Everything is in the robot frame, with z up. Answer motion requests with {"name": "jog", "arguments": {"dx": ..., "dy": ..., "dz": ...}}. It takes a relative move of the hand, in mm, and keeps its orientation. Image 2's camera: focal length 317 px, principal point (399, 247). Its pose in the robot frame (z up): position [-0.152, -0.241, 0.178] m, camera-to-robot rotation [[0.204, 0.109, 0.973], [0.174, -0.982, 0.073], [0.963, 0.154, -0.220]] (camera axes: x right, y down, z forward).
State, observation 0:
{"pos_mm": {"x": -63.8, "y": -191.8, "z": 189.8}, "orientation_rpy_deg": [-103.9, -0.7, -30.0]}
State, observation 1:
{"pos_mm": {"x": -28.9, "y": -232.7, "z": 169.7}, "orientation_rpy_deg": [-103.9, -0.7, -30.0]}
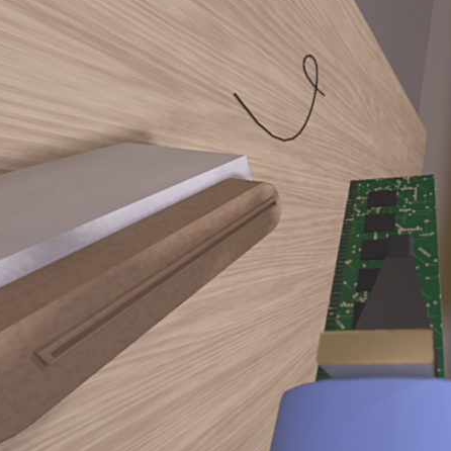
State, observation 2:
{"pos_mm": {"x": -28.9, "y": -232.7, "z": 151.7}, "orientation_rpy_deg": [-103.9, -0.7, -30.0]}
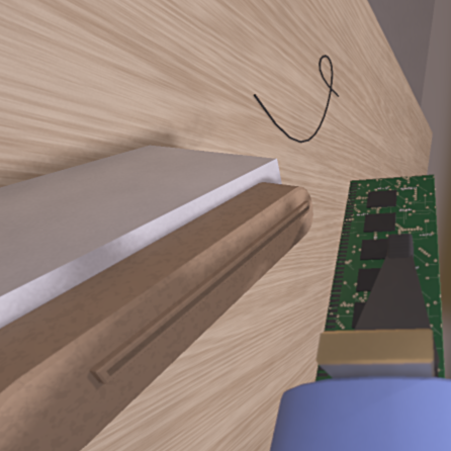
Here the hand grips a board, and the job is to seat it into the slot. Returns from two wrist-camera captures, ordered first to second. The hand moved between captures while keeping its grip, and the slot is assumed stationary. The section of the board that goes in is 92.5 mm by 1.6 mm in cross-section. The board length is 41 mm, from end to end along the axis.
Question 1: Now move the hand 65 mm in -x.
{"name": "jog", "arguments": {"dx": -65.0, "dy": 0.0, "dz": 0.0}}
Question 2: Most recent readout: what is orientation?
[-103.9, -0.7, -30.0]
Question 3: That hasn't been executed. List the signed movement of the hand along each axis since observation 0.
{"x": 34.9, "y": -40.9, "z": -38.1}
